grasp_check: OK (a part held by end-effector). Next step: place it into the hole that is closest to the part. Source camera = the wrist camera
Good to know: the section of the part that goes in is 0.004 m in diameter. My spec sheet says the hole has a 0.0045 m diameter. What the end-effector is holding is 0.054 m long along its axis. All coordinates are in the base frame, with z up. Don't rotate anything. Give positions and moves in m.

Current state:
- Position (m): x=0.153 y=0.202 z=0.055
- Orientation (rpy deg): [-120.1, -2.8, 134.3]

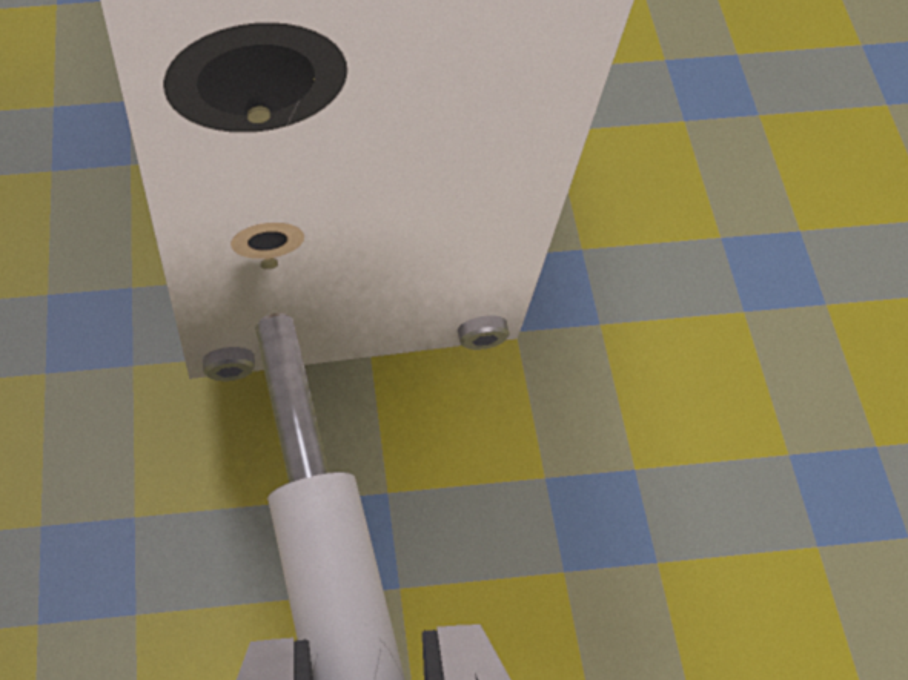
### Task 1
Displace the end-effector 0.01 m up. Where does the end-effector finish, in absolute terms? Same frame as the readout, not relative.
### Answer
x=0.153 y=0.202 z=0.065
